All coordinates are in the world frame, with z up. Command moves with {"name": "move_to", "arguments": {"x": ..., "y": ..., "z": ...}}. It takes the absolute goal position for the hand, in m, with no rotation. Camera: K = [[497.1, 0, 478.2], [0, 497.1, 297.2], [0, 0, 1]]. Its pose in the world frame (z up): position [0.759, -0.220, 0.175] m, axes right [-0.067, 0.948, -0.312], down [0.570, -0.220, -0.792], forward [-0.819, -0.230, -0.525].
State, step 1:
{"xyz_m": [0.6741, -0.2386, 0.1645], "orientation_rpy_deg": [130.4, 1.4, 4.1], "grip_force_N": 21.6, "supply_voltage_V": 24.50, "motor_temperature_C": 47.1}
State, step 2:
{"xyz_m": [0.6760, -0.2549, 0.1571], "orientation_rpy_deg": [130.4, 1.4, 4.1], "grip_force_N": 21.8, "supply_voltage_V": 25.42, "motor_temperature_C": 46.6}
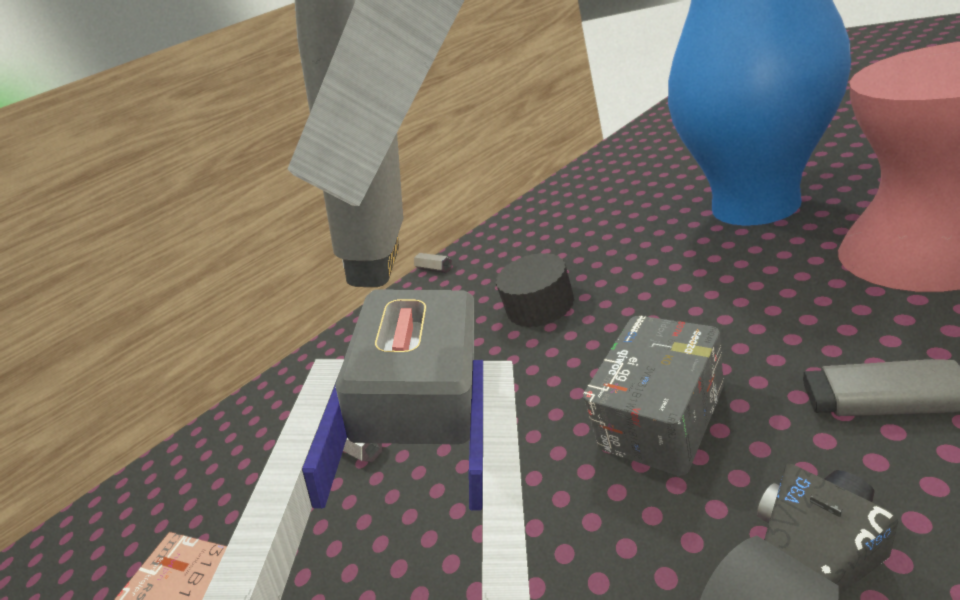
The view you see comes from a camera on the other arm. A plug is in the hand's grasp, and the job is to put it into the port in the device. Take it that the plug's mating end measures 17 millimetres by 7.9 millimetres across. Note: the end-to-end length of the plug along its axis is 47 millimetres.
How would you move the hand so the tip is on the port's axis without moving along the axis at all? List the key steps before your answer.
Now at [0.6760, -0.2549, 0.1571]
Move by [-0.0011, 0.0037, -0.0012]
x: 0.6760 - 0.0011 = 0.6749
y: -0.2549 + 0.0037 = -0.2512
z: 0.1571 - 0.0012 = 0.1559
Answer: {"name": "move_to", "arguments": {"x": 0.6749, "y": -0.2512, "z": 0.1559}}

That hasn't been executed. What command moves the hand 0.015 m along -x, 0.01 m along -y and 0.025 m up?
{"name": "move_to", "arguments": {"x": 0.6610, "y": -0.2649, "z": 0.1821}}
